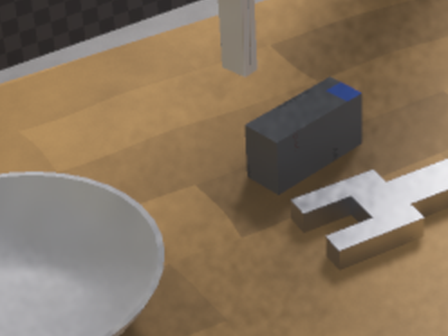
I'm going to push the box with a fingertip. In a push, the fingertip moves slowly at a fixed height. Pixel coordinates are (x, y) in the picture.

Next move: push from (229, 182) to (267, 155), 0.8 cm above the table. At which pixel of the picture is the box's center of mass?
(304, 134)

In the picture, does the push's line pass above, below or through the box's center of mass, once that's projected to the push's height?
Above it

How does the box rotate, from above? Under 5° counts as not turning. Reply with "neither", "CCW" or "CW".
CW
